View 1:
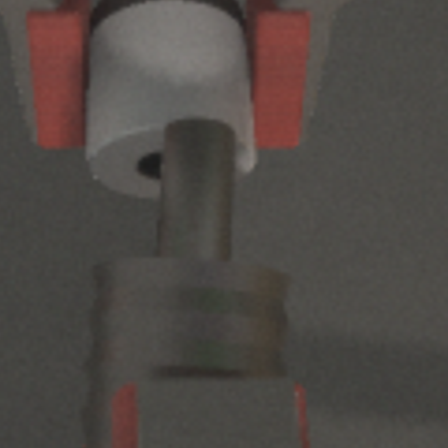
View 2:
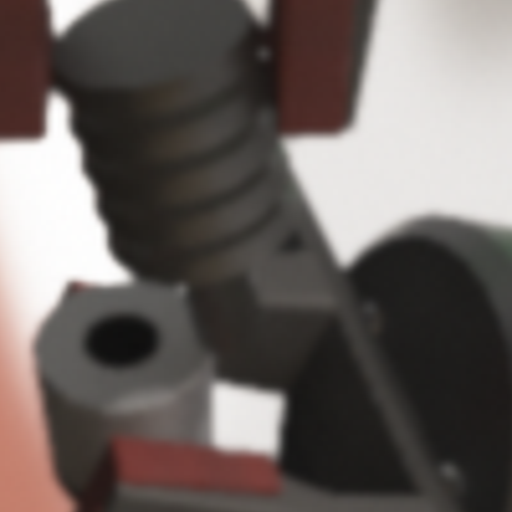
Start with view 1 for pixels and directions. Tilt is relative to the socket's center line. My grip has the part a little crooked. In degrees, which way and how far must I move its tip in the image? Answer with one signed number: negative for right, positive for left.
6°

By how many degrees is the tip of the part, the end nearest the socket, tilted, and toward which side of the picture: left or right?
6° to the right

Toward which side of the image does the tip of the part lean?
Right

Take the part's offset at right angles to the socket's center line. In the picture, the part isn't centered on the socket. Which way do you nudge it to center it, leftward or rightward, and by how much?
Leftward, 3.8 mm

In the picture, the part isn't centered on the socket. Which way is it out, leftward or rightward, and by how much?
Rightward, 3.8 mm

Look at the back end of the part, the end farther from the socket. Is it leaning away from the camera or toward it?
Away

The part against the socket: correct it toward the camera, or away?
away

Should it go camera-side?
No.

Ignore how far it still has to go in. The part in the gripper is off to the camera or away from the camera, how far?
To the camera, 13.2 mm.
